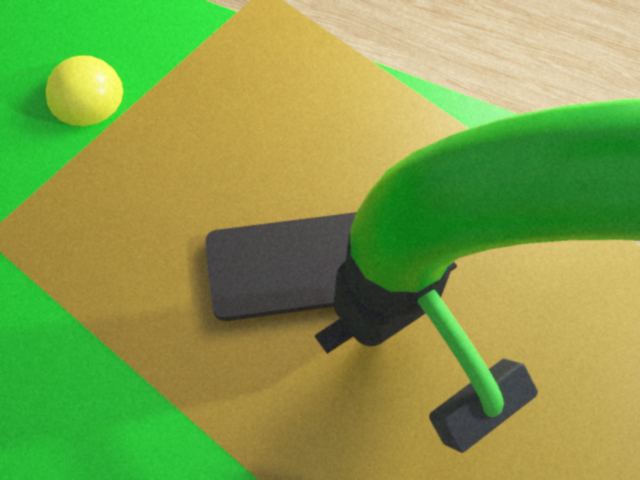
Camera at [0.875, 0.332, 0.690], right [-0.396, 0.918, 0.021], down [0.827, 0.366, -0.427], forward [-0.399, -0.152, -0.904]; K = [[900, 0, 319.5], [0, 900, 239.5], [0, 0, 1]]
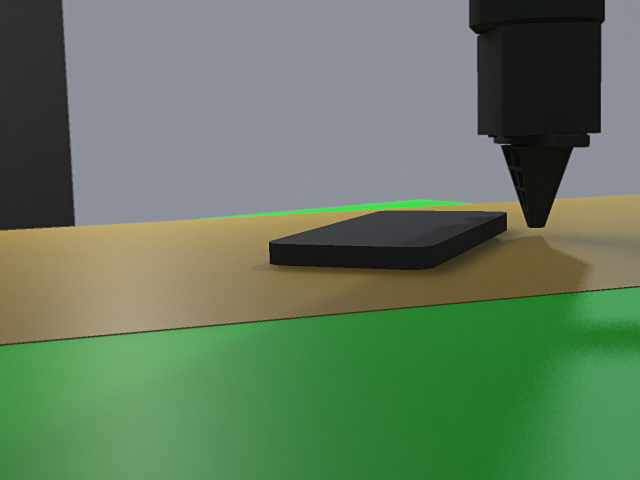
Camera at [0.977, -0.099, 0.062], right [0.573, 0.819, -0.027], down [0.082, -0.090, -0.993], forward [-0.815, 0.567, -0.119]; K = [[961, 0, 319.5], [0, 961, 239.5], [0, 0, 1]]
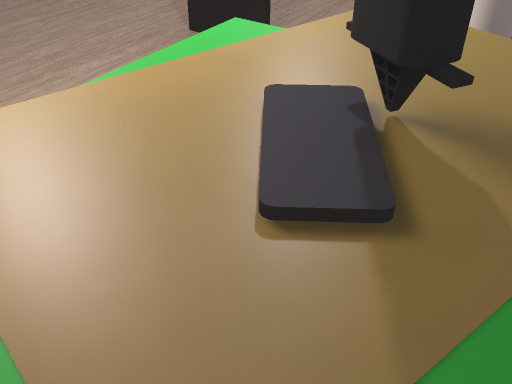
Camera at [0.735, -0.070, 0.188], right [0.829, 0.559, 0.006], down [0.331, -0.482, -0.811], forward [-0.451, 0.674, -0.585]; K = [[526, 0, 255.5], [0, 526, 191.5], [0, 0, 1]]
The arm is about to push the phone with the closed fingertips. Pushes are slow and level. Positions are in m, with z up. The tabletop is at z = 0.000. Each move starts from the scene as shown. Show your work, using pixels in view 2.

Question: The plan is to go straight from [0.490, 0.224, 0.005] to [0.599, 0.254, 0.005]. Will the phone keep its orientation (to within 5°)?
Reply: Center of mass: [401, 235]
Path: [299, 220] to [459, 229]
Looking along the push, its line passes 0.036 m left of the center of mass.
Pushing on the left turns it clockwise.
Answer: No

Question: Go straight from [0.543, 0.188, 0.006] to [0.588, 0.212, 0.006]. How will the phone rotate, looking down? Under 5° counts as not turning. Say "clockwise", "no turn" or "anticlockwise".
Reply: Center of mass: [401, 235]
Path: [299, 230] to [384, 233]
The line of the push goes through the center of mass.
That leaves almost no lever to turn it.
Answer: no turn

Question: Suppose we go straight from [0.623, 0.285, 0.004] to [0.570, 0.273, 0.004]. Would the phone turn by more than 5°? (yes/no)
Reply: Center of mass: [401, 235]
Path: [532, 228] to [448, 223]
Looking along the push, its line passes 0.062 m right of the center of mass.
Pushing on the right turns it counterclockwise.
Answer: yes

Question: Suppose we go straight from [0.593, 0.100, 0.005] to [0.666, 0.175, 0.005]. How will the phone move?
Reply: Center of mass: [401, 235]
Path: [198, 256] to [431, 255]
Looking along the push, its line passes 0.079 m right of the center of mass.
Pushing on the right turns it counterclockwise.
Answer: It slides, and turns counterclockwise by about 10° (seen from above).
